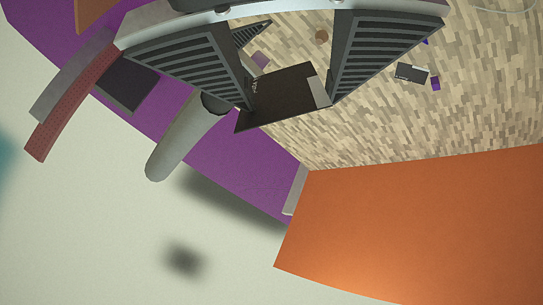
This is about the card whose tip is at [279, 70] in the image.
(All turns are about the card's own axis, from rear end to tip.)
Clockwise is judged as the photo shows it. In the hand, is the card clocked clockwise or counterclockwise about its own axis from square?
counterclockwise
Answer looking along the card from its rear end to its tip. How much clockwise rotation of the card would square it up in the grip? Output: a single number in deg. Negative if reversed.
+12
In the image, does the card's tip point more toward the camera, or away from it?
away
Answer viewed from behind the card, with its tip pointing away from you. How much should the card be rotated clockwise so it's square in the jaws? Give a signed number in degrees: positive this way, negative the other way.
+12
